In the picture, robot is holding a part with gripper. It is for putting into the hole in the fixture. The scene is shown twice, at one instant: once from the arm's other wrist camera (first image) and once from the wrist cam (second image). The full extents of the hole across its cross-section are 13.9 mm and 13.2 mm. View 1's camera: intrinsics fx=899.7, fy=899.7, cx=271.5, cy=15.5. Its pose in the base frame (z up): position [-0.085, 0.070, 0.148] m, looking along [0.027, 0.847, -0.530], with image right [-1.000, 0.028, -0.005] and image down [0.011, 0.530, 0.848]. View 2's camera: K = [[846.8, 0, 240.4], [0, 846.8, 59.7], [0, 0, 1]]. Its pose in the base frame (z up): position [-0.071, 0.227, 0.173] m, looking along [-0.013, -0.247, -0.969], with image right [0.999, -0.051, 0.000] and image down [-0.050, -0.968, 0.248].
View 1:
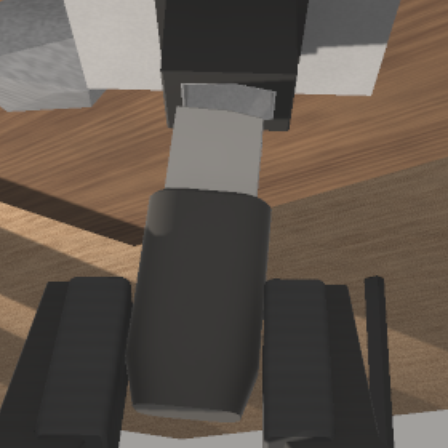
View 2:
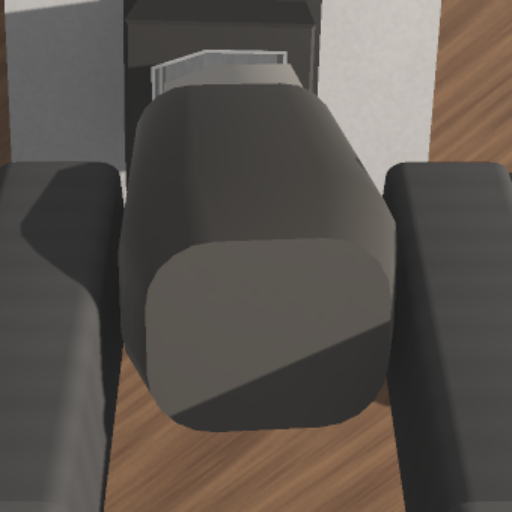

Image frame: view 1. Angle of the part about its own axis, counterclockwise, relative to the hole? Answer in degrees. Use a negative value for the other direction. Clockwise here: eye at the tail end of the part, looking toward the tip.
1
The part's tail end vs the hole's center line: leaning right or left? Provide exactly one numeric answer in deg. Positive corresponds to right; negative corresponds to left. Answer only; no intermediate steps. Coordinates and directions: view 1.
-4
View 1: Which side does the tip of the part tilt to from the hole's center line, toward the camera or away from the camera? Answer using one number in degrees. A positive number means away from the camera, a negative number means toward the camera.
-1
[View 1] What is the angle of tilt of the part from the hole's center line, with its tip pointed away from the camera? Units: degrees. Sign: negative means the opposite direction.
-1
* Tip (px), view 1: (221, 125)
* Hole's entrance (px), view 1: (228, 104)
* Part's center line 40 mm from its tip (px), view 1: (188, 398)
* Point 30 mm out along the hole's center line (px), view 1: (222, 295)
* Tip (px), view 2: (227, 121)
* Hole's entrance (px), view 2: (218, 111)
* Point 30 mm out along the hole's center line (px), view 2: (207, 232)
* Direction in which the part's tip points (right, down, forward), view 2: [-0.07, -0.23, 0.97]
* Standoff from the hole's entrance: 3.7 mm
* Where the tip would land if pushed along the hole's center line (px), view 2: (227, 110)
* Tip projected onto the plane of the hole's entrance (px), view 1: (221, 104)
